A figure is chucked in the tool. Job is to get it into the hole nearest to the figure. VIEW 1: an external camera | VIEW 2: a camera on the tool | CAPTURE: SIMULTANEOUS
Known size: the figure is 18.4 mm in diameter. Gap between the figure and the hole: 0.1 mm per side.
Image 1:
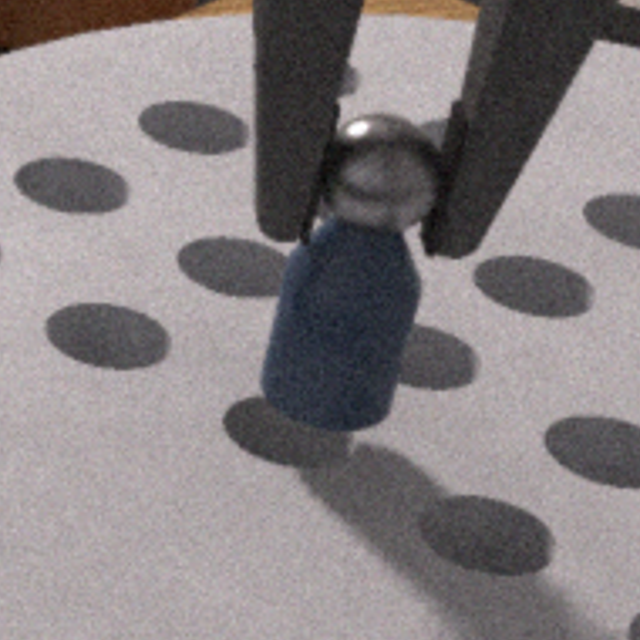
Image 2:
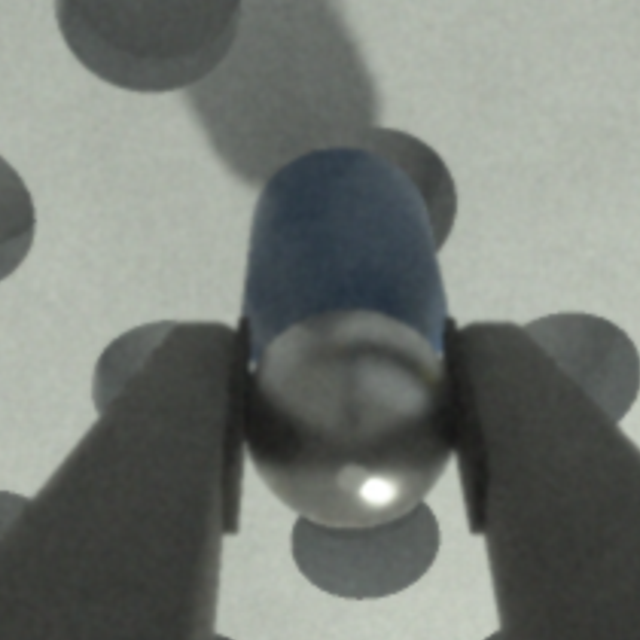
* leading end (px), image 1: x=324, y=395
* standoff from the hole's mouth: 7 mm
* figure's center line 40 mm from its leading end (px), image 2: x=351, y=445
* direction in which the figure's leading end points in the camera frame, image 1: [-0.09, 0.87, 0.48]
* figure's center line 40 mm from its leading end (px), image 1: x=385, y=149

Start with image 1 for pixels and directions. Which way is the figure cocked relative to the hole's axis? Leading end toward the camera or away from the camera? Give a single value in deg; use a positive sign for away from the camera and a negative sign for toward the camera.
1.4

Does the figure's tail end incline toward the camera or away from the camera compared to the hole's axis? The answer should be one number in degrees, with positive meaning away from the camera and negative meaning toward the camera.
-1.4

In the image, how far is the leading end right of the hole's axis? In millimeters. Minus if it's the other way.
4

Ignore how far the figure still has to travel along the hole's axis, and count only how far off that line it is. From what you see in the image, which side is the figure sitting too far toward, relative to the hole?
The right
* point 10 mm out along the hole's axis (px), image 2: x=378, y=248
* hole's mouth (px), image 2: x=371, y=207
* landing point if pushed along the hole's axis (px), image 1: x=316, y=434
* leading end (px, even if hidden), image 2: x=339, y=229
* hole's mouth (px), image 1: x=289, y=431
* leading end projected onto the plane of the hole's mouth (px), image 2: x=336, y=203

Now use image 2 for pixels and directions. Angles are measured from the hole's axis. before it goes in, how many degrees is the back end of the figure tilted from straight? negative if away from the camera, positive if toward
+2.3°
